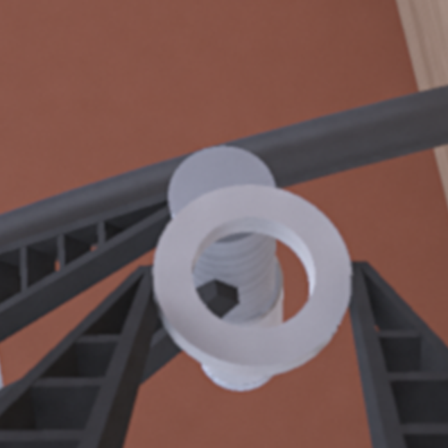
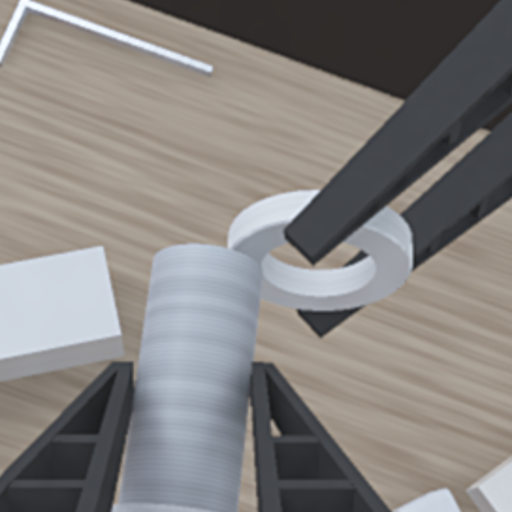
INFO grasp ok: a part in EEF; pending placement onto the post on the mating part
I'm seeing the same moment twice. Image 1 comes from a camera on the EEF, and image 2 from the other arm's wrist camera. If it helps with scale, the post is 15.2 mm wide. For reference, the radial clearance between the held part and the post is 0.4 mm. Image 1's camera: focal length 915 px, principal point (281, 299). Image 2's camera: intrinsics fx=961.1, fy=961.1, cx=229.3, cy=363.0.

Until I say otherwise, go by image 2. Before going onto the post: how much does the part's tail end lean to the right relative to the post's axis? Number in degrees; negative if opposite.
-2
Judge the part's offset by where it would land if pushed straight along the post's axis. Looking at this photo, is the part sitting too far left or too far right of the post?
It's sitting too far right.
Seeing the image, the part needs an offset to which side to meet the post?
The left
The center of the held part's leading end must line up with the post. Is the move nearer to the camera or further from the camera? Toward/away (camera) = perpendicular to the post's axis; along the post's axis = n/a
Nearer
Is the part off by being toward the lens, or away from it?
Away from the lens, 2.1 mm.
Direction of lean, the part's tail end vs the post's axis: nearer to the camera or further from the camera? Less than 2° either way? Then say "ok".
Further
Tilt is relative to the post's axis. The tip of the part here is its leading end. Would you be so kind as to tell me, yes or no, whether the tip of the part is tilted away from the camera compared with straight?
No
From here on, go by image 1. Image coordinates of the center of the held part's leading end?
(251, 285)
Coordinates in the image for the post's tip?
(222, 193)
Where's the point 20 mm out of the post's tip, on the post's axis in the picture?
(213, 120)
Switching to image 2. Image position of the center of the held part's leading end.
(318, 269)
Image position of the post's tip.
(208, 267)
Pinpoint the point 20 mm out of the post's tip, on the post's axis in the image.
(224, 139)
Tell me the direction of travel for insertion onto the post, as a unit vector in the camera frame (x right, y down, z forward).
[-0.11, 0.95, -0.30]
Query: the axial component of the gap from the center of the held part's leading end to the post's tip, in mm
2.4 mm
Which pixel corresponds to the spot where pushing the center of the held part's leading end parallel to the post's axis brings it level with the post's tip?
(316, 285)
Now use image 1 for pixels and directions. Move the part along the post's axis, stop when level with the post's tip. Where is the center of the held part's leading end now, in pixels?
(251, 291)
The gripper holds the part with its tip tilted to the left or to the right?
The tip is tilted to the left.
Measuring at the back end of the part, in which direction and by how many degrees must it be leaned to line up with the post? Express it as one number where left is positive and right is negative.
+6°
